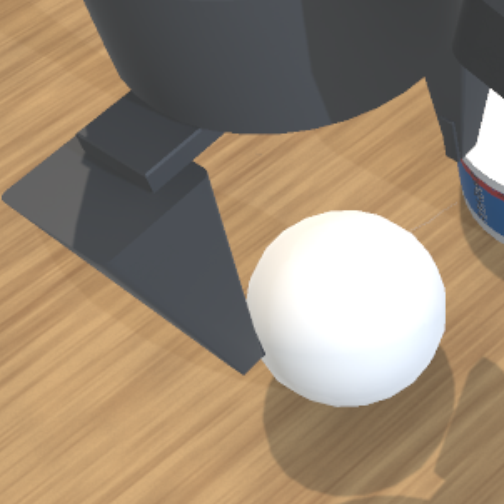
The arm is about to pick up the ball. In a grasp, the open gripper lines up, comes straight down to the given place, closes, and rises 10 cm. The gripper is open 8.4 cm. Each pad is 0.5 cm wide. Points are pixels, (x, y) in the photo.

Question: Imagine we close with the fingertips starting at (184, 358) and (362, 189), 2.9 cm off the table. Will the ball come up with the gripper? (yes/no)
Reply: no
